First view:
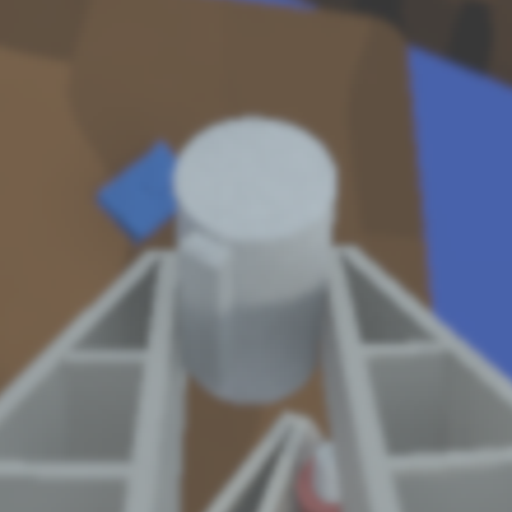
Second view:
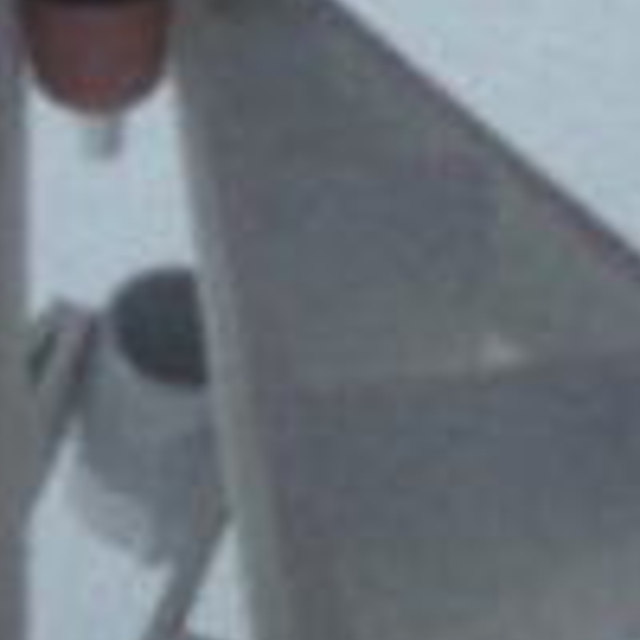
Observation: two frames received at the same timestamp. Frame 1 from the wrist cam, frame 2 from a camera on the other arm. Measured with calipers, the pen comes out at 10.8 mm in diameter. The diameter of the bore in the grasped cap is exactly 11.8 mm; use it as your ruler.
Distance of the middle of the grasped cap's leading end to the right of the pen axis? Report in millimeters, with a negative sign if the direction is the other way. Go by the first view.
-5.6
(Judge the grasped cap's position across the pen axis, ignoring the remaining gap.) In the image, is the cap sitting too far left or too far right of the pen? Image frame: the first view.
Left
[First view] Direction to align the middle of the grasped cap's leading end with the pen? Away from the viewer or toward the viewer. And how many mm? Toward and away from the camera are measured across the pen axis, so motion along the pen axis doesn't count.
2.8 mm toward
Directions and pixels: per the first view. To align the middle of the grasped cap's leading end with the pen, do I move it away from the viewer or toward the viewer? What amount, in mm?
2.8 mm toward
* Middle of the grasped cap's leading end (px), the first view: [251, 347]
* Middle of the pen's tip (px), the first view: [329, 454]
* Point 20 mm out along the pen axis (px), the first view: [310, 367]
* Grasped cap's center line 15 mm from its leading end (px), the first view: [253, 265]
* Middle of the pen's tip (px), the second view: [101, 146]
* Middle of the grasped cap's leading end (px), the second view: [185, 329]
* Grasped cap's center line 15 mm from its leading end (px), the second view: [159, 420]
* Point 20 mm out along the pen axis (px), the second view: [108, 308]
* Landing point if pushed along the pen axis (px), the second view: [185, 150]
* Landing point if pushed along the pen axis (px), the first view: [278, 445]
